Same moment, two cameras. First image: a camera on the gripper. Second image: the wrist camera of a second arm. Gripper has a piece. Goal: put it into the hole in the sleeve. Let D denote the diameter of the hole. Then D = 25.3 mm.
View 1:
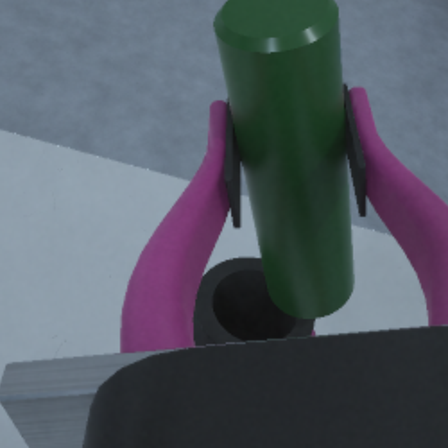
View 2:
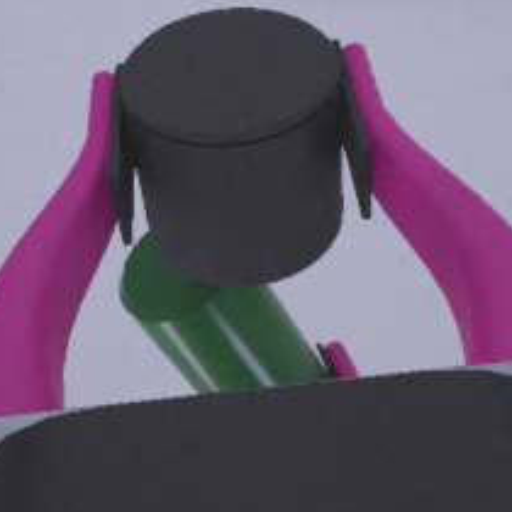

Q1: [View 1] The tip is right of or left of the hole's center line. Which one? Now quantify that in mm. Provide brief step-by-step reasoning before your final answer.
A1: Tip at (311, 283), hole at (255, 305)
Gap along the axis ≈ 9.0 mm
Pushed straight in, it lands at (303, 303)
Its miss has a component of 44.5 px right
Scale that way ≈ 3.46 px/mm
Offset = 44.5 / 3.46 = 12.9 mm
So: Right, 12.9 mm
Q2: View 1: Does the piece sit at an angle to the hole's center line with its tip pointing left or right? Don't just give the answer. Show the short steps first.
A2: Tip at (311, 283)
50 mm back along its center line: (294, 159)
If it were straight, that would be at (361, 153)
The difference has a component of 61.1 px left
At about 4.2 px/mm, that's 61.1 / 4.2 = 14.5 mm
Its rear end leans asin(14.5 / 50) = 17° that way, so its tip points right
So: Right
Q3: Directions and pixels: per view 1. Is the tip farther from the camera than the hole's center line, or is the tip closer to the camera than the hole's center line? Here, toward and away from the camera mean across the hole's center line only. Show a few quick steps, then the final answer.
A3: View 1: tip at (311, 283), hole at (255, 305)
View 2: tip at (172, 258), hole at (245, 212)
Let g be the gap along the axis, d the offset away from view 1's camera, and s the offset to the right in view 1
s ≈ 12.9 mm
In view 1 it looks 10.5 mm out along the axis: 0.61 g + 0.79 d - 0.04 s = 10.5
In view 2 it looks 7.1 mm out along the axis: 0.71 g - 0.6 d + 0.38 s = 7.1
Solving: g = 9.0 mm, d = 7.0 mm
So: Farther
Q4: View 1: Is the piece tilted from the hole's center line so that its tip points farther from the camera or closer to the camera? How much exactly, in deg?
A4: Farther, 9 degrees
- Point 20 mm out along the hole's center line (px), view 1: (270, 259)
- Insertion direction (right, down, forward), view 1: [-0.21, 0.79, 0.58]
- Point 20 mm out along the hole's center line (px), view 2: (253, 285)
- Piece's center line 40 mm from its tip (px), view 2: (255, 368)
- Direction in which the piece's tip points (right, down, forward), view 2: [-0.41, -0.71, -0.57]
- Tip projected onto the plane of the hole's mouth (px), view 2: (165, 224)
